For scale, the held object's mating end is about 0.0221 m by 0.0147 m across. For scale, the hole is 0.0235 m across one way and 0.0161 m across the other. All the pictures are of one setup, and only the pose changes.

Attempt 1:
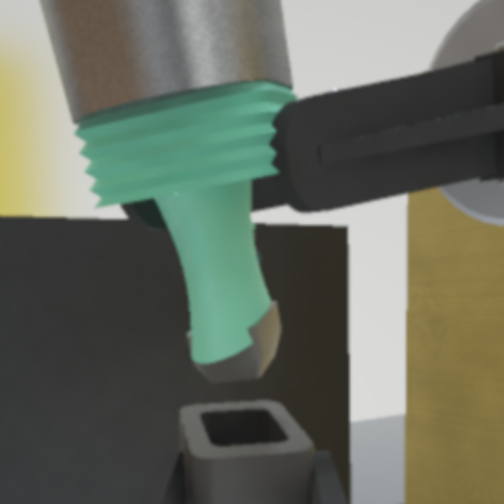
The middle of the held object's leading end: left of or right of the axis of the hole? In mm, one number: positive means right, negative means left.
0.6

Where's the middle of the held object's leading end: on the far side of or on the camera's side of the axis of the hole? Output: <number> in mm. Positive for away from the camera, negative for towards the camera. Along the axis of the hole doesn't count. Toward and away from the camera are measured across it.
1.9

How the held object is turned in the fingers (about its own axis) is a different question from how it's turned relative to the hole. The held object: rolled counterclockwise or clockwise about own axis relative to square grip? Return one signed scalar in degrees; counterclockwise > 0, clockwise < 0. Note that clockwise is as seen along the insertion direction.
30

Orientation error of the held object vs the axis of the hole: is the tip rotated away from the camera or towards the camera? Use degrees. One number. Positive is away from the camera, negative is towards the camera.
3

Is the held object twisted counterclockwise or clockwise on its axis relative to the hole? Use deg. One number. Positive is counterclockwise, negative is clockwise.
-25

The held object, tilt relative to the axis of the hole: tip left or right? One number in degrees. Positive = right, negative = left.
10
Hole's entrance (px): (242,425)

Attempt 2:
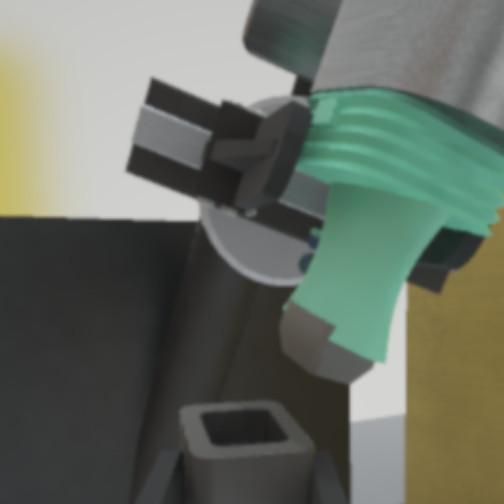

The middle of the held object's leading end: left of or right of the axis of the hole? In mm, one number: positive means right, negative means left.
16.3

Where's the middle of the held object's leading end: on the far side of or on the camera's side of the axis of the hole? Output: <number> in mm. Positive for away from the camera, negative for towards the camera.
5.4

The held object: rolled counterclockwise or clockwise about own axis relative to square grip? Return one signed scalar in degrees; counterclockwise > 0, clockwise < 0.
16

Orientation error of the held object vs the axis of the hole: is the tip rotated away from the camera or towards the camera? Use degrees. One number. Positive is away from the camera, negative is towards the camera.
-2

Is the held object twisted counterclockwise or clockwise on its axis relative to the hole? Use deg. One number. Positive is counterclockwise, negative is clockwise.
10

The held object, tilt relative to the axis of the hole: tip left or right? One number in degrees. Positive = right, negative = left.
-20
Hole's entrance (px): (242,425)

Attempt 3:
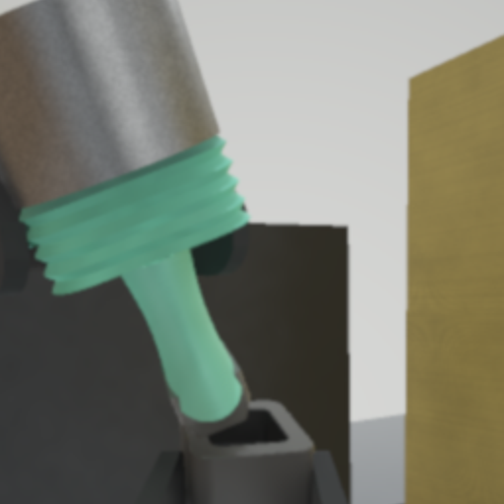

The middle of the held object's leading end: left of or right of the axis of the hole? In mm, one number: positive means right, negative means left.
-5.5

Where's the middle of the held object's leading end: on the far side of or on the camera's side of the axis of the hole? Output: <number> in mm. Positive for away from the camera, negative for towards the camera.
-3.0

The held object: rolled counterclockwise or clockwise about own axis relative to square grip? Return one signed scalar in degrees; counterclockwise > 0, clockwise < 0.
-31

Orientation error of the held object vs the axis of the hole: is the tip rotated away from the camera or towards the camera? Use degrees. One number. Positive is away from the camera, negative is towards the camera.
8

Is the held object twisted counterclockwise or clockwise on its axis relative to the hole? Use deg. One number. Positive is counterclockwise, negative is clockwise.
1

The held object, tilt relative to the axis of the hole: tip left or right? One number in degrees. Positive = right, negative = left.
18
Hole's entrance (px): (242,425)

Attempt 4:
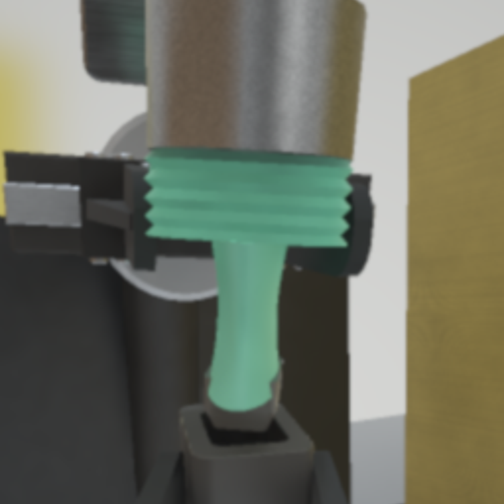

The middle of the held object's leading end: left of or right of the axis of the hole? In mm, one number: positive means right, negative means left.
0.4

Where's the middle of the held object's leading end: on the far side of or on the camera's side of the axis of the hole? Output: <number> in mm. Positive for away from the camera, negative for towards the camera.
-1.9

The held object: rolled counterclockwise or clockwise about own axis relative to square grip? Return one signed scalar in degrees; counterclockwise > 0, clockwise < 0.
-16

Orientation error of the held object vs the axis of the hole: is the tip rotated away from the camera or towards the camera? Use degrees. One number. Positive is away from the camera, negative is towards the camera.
1

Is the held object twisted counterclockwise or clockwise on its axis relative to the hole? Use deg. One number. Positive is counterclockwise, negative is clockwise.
-16

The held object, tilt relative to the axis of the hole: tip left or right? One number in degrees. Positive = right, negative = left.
-3
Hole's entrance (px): (242,425)

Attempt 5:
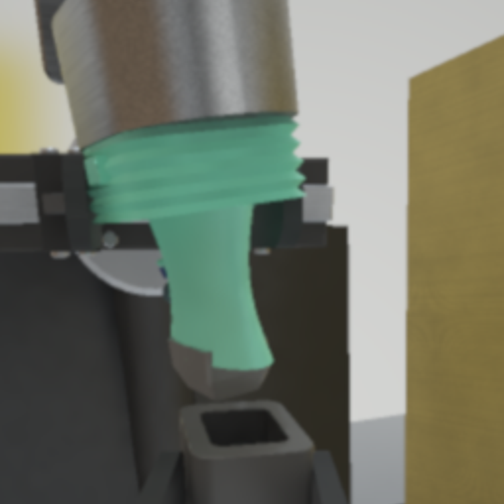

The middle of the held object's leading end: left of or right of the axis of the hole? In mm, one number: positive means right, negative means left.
-4.1

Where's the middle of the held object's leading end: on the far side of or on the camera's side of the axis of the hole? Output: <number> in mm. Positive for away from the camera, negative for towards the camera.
4.4

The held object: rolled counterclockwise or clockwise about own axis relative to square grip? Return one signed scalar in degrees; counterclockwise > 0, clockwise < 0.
17

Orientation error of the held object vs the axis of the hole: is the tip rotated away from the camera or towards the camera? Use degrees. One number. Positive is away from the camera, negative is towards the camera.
1

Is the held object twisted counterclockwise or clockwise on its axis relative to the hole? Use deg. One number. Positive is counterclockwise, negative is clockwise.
17

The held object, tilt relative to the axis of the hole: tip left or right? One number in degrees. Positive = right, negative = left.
7
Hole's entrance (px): (242,425)

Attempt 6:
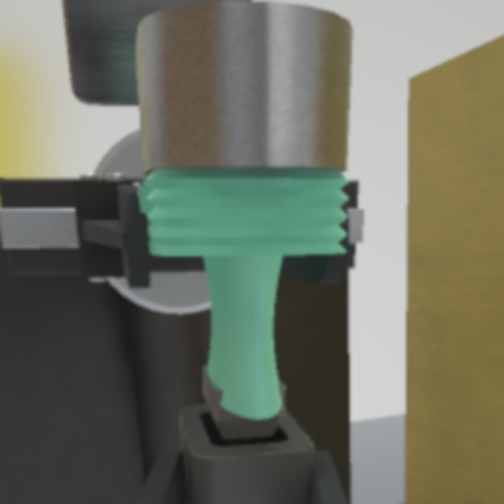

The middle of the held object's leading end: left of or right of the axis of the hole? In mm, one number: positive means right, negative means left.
0.0

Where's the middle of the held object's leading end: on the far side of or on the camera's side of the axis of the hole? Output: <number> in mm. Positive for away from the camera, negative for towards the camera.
0.0

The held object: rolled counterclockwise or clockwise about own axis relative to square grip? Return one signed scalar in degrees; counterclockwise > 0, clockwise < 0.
0

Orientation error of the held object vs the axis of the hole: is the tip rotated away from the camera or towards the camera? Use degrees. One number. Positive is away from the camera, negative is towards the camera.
0

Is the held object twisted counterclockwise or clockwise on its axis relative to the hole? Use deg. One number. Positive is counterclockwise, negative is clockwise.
0

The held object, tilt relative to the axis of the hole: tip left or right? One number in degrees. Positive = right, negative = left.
0
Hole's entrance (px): (242,425)
